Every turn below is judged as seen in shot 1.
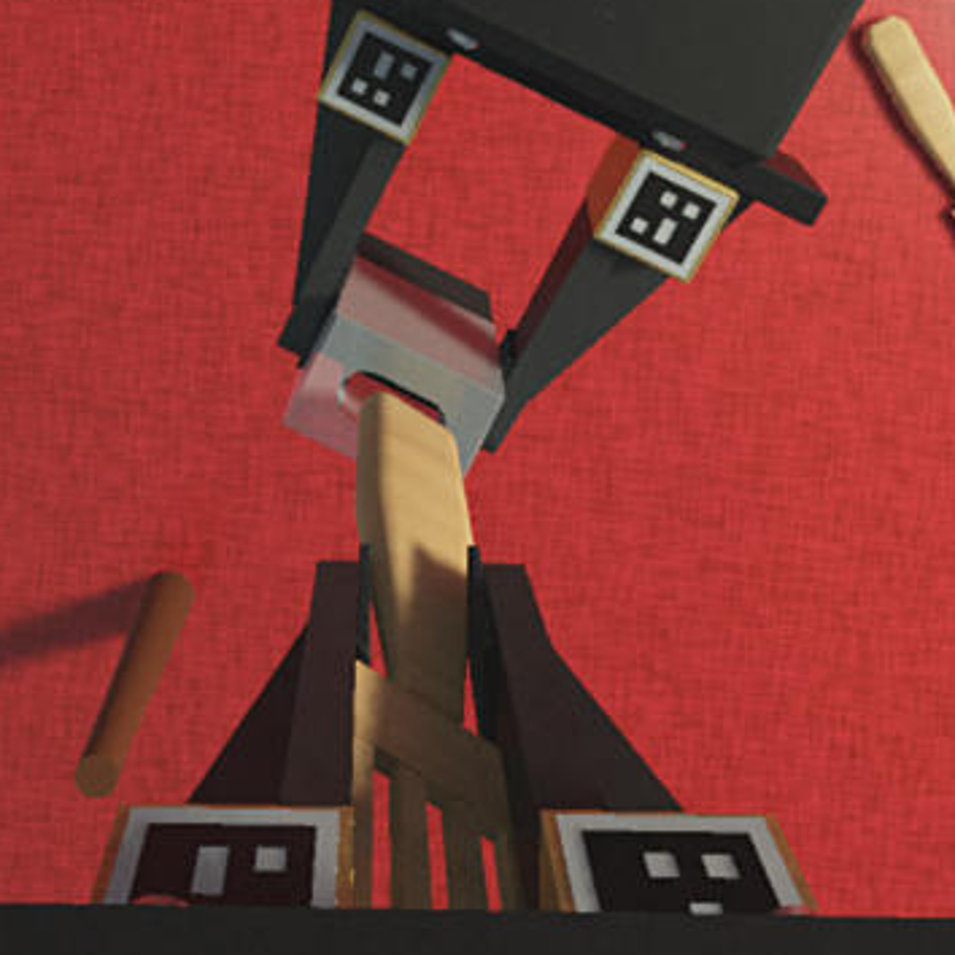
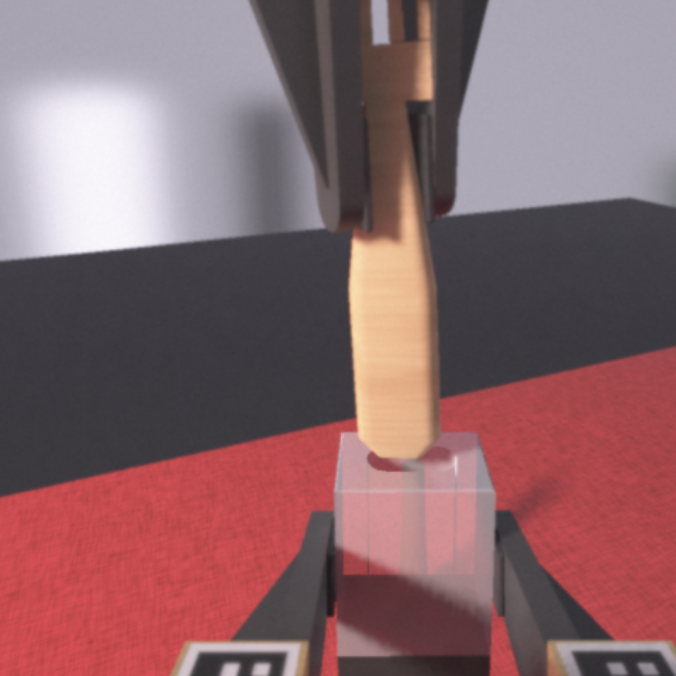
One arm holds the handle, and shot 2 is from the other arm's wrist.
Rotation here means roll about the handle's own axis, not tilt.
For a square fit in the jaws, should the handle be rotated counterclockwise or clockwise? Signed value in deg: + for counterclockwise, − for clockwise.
+31
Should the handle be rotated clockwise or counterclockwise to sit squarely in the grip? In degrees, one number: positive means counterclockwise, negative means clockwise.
+31
